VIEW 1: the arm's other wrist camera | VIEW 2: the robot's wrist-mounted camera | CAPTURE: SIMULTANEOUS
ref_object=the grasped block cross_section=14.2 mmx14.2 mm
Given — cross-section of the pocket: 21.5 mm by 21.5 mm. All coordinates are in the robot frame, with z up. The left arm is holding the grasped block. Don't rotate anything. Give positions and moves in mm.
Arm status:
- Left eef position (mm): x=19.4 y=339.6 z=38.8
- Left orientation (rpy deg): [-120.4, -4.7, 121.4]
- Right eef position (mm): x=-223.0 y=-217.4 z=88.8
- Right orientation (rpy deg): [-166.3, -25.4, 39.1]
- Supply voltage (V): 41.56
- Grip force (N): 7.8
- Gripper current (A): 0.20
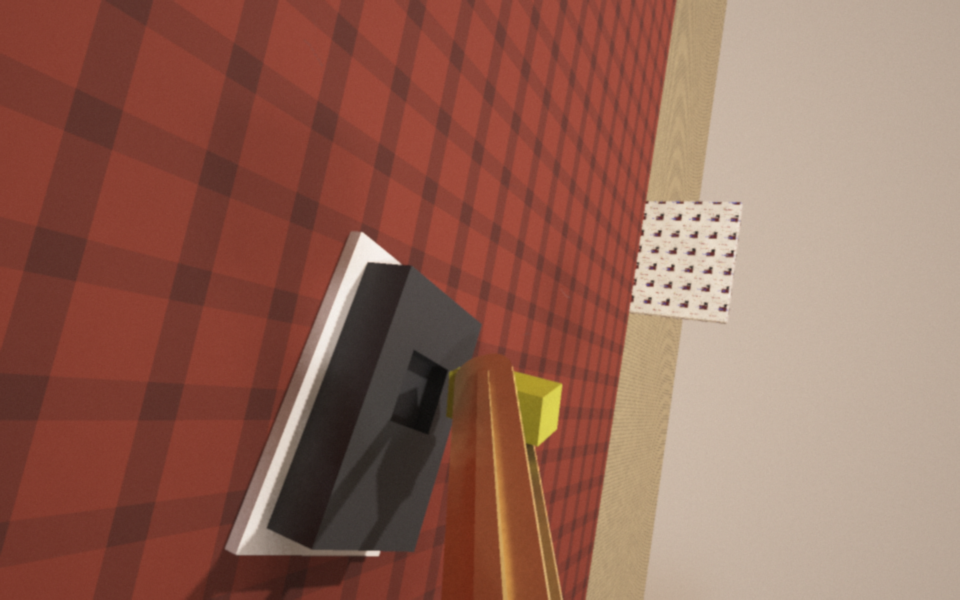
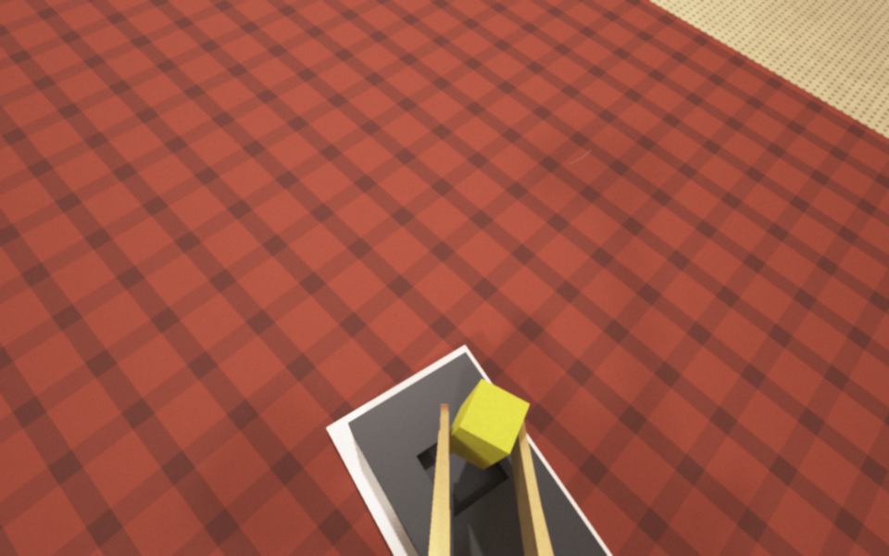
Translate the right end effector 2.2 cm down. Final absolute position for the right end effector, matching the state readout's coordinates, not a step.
x=-223.0 y=-217.4 z=66.8
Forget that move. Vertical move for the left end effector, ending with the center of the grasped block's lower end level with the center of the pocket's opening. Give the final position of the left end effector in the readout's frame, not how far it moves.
x=19.4 y=339.6 z=29.6
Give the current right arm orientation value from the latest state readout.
[-166.3, -25.4, 39.1]
